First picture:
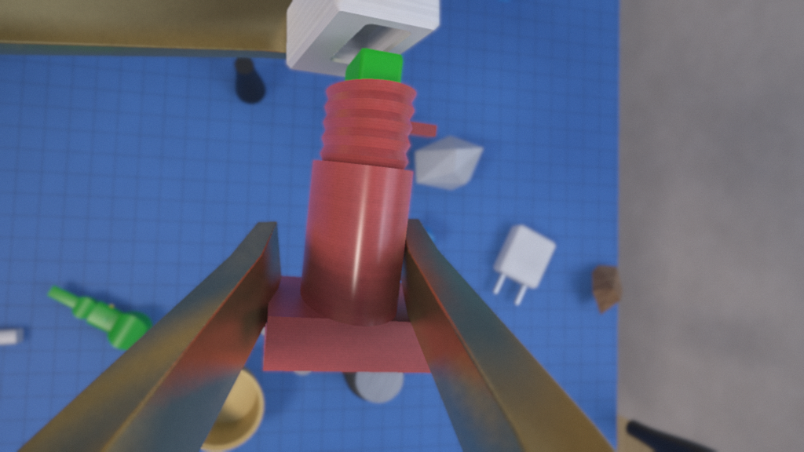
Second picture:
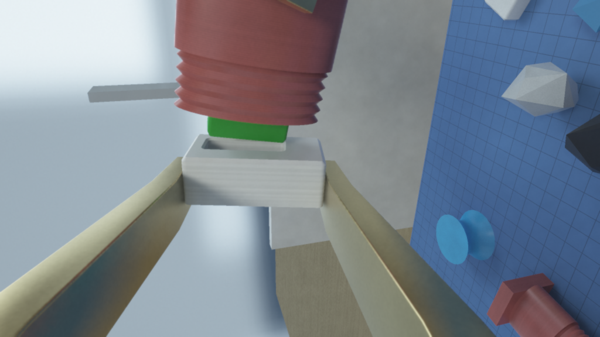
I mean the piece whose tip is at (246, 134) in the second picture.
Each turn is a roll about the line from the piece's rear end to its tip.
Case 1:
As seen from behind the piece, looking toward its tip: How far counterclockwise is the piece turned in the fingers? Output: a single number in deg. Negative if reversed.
-10

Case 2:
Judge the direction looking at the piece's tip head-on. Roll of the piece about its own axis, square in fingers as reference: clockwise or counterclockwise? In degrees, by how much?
10 deg counterclockwise

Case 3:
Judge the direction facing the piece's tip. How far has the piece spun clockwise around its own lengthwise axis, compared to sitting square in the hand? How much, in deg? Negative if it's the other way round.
-10

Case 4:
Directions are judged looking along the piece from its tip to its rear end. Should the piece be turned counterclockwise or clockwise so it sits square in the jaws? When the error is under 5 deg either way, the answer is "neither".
Clockwise

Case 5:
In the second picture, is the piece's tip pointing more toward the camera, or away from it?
Away
